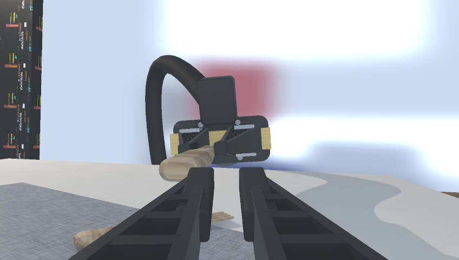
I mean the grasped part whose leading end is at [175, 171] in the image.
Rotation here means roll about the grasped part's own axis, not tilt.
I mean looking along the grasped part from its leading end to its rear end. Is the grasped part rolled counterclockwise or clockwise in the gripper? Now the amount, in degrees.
5.1° clockwise

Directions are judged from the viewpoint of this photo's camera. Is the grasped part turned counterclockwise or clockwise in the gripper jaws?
clockwise
